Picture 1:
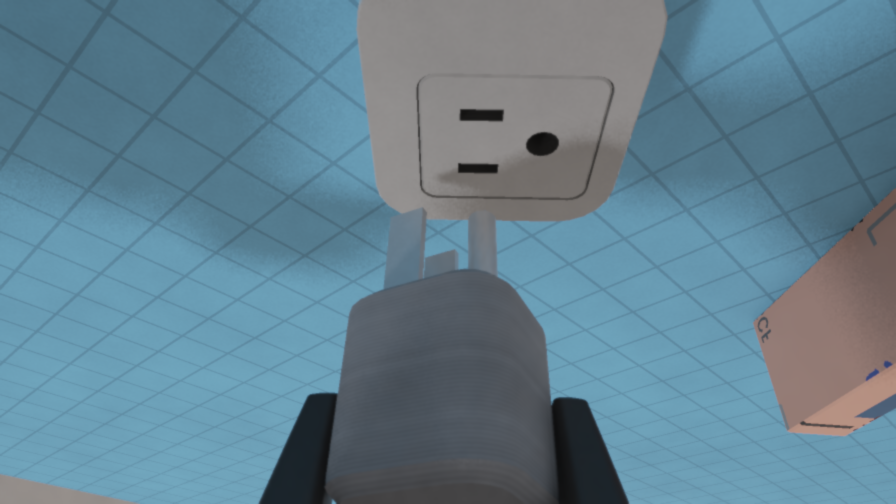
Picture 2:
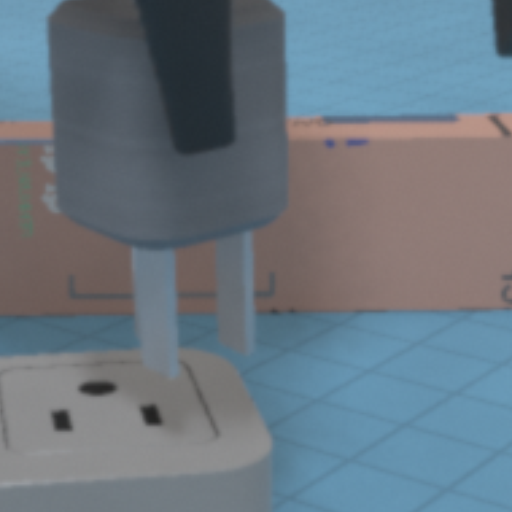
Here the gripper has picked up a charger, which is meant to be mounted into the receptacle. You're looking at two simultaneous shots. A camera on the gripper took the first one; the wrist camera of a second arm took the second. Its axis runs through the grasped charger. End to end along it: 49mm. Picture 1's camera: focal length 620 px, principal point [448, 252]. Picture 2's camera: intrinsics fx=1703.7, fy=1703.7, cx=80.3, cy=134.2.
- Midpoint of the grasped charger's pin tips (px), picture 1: [451, 226]
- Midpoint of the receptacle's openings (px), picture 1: [508, 143]
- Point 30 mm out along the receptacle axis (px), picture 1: [517, 286]
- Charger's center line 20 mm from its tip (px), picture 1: [449, 323]
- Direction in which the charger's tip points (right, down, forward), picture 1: [0.02, -0.79, 0.61]
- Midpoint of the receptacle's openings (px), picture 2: [102, 403]
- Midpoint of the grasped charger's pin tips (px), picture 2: [176, 349]
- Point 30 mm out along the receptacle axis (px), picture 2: [98, 203]
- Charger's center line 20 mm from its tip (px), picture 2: [171, 210]
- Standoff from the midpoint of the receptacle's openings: 11.4 mm
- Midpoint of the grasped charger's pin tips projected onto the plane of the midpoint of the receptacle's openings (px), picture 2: [177, 427]
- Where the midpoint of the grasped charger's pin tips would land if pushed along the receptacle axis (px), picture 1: [452, 179]
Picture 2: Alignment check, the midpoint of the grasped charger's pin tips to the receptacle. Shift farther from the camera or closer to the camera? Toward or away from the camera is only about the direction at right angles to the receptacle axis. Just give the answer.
Farther
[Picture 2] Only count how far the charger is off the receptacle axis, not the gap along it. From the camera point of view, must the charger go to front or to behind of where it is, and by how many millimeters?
To behind, 8.5 mm
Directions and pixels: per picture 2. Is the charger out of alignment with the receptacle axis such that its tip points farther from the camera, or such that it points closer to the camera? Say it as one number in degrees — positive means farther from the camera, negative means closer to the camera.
0
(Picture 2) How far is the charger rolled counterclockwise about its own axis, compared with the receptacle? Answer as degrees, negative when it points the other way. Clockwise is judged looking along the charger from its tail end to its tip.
27
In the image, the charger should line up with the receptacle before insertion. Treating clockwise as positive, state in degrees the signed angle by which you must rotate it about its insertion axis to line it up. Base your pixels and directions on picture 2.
+27°
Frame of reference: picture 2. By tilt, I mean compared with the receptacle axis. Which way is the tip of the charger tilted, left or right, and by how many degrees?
Right, 2 degrees
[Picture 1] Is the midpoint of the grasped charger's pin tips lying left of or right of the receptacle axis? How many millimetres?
10.4 mm left
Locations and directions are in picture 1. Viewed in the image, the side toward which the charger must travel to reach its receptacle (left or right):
Right
